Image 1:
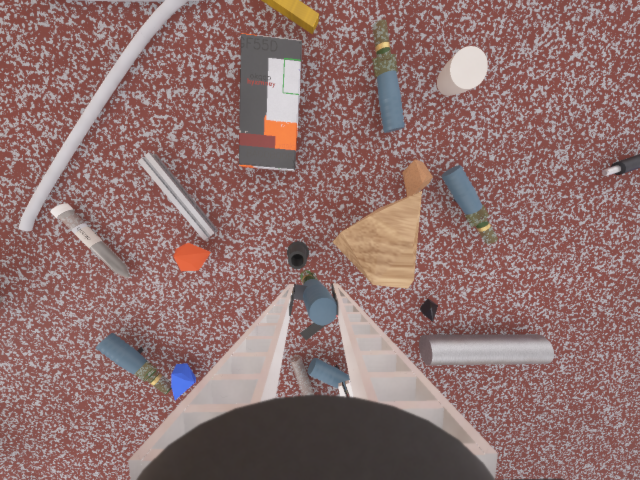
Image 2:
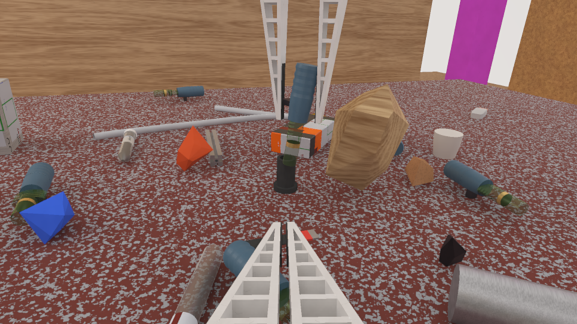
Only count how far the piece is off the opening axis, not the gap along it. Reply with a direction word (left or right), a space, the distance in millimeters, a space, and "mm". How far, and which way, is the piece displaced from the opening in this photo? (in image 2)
right 2.0 mm
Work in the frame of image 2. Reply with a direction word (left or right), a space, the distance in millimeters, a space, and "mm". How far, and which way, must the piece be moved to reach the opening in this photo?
left 2.0 mm
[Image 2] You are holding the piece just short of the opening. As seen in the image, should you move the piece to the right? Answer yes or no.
No
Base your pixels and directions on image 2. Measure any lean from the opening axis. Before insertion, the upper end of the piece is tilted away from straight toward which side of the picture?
Right
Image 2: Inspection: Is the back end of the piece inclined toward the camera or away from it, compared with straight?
The back end is inclined 3° away from the camera.
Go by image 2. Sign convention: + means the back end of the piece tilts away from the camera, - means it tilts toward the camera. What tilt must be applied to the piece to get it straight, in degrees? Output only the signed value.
-3
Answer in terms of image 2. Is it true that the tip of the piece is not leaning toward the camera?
No
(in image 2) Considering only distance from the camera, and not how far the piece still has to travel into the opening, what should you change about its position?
Move it farther from the camera
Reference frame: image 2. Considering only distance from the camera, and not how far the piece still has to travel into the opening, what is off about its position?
It is too close to the camera
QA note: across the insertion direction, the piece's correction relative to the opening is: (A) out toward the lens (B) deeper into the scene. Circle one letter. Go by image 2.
B
